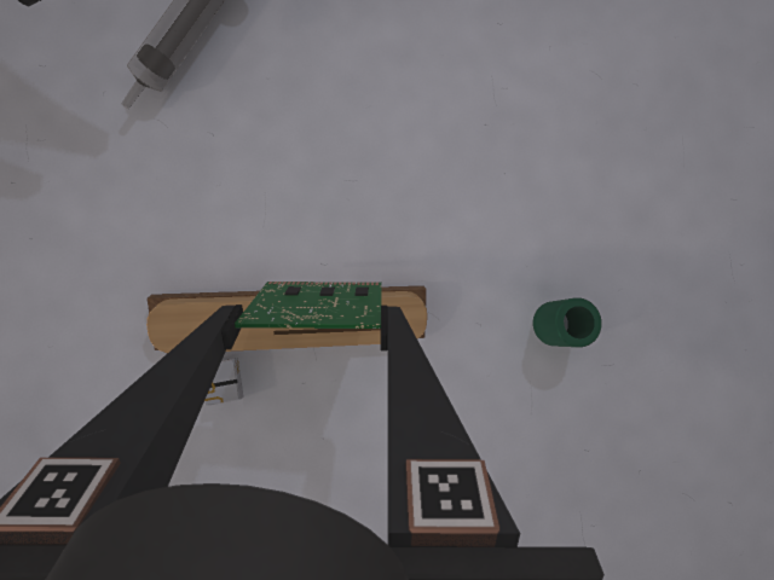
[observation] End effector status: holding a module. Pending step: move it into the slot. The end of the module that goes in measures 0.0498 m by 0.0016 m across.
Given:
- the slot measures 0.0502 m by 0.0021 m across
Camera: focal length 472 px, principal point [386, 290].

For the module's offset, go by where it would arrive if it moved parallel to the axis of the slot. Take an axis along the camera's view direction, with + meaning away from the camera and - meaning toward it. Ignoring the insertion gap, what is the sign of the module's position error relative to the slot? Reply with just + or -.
-

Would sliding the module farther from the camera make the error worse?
No

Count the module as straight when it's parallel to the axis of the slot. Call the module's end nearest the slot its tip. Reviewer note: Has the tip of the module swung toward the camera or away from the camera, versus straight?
The tip has swung 1.8° toward the camera.

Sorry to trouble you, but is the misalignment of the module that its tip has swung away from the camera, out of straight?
No

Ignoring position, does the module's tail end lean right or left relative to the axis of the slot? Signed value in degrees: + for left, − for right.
7.4

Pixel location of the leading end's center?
[324, 283]

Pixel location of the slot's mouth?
[329, 330]

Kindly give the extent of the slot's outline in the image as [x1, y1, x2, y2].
[273, 326, 382, 335]

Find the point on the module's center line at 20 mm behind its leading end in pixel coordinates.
[318, 299]

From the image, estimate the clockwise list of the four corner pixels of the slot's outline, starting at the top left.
[273, 330], [382, 326], [382, 330], [274, 335]

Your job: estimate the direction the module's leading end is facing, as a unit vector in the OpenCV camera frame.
[0.00, -0.32, 0.95]

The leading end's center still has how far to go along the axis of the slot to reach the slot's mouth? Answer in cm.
0.6 cm

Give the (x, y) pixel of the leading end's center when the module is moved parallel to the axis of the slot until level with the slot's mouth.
[324, 280]

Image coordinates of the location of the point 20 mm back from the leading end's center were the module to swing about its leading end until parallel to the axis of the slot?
[325, 297]
